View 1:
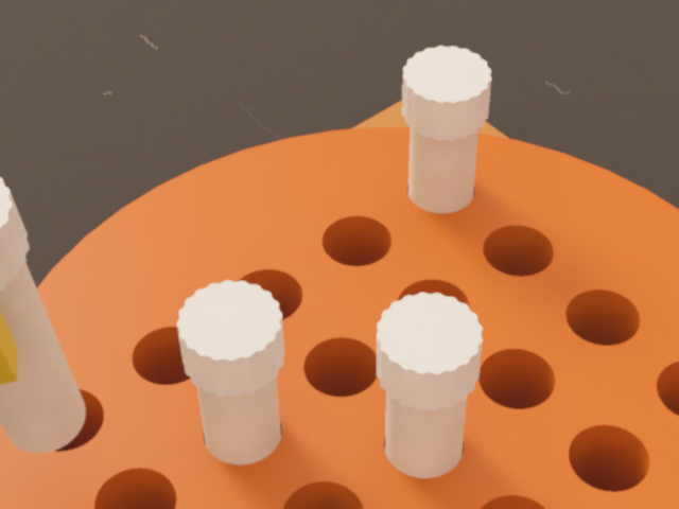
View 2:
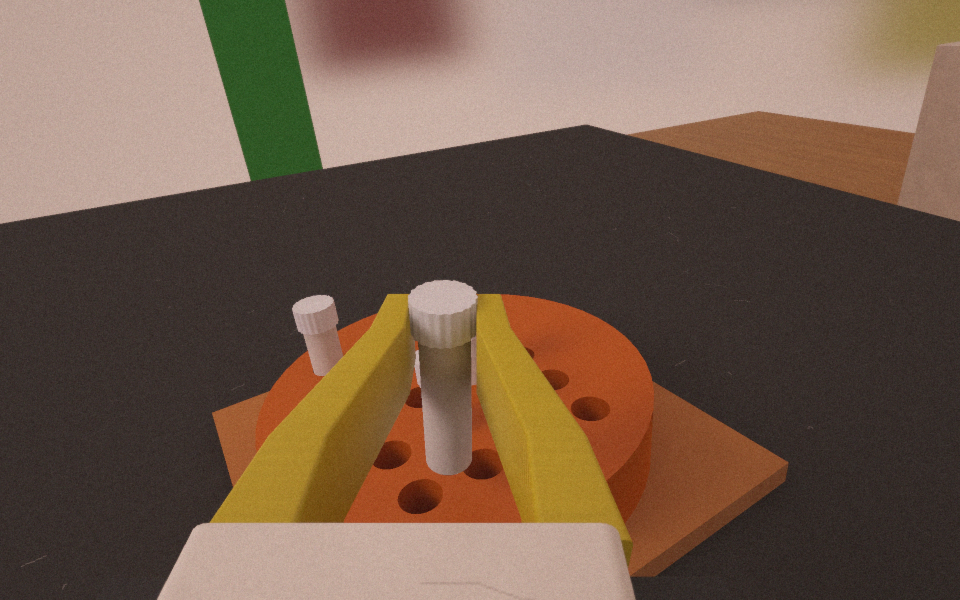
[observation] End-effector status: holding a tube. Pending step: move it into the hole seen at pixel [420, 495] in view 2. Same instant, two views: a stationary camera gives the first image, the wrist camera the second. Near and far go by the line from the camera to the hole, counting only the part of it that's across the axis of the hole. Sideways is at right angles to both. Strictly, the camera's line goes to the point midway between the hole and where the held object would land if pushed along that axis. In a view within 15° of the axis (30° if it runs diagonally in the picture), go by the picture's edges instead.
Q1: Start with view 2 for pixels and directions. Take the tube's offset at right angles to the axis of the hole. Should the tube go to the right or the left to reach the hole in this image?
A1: The left

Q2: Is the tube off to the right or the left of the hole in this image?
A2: The right

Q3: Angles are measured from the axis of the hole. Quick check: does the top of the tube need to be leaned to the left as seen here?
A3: Yes.

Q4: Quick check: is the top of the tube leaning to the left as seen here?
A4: No.

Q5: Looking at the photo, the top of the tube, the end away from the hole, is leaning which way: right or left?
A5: right

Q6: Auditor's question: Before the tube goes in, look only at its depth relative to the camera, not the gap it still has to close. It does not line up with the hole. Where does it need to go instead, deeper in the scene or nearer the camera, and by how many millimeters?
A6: Deeper in the scene, 3.3 mm

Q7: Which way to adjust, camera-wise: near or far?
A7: Far.

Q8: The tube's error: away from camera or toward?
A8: Toward the camera.

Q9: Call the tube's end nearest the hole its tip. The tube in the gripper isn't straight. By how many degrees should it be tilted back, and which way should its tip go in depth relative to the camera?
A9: 5°, tip toward the camera

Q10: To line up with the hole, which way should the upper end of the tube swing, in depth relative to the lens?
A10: Away from the lens
